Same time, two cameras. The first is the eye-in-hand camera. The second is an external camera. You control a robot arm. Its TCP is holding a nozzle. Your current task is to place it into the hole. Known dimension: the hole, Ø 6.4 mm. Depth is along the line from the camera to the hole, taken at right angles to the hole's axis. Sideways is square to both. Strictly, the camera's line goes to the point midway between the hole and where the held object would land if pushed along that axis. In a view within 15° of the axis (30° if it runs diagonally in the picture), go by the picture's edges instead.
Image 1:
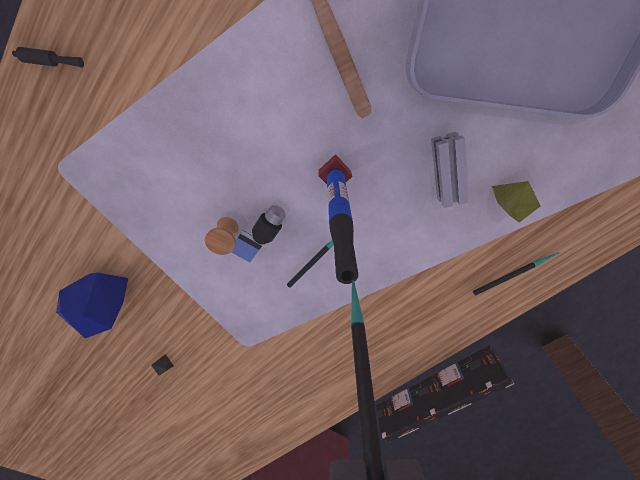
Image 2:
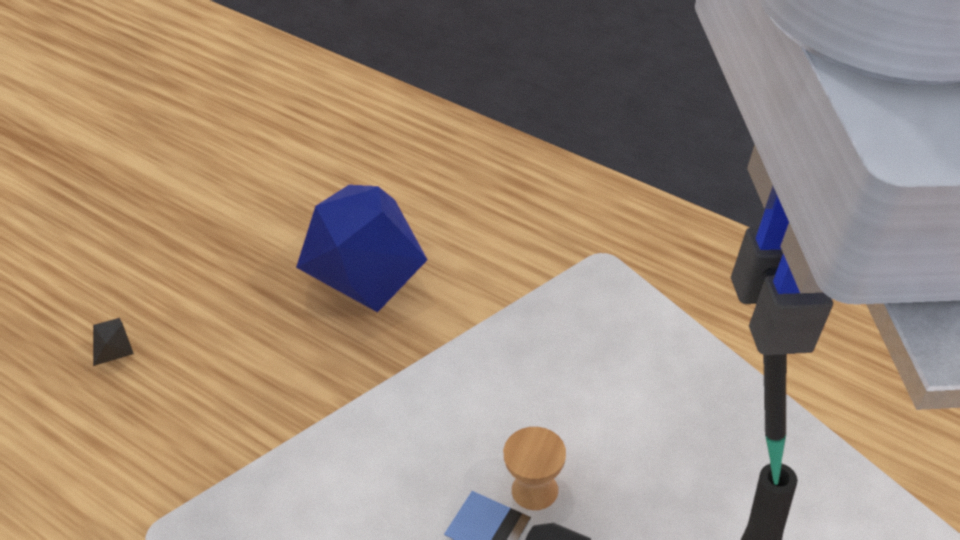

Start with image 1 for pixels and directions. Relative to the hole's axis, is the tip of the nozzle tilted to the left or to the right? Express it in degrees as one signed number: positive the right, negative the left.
1.2

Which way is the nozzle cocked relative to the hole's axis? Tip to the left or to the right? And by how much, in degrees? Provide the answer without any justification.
Right, 1.2°

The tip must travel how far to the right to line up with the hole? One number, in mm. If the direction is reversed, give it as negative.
-2.4

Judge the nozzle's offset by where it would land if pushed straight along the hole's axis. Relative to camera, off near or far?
Far

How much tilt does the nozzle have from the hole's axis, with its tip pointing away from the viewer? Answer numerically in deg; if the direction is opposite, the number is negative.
-8.7

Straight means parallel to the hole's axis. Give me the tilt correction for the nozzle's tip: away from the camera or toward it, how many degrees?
Away from the camera, 8.7°
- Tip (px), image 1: x=353, y=281
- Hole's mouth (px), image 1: x=347, y=275
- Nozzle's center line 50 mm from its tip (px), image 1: x=364, y=385
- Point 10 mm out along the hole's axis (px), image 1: x=348, y=289
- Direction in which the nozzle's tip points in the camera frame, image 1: [0.00, -0.65, 0.76]
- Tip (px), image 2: x=776, y=482
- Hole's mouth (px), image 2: x=778, y=477
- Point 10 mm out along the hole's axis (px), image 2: x=784, y=457
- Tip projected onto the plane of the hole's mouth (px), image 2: x=775, y=485
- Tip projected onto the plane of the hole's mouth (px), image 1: x=352, y=278

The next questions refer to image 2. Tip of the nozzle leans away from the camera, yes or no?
Yes

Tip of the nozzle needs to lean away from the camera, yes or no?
No
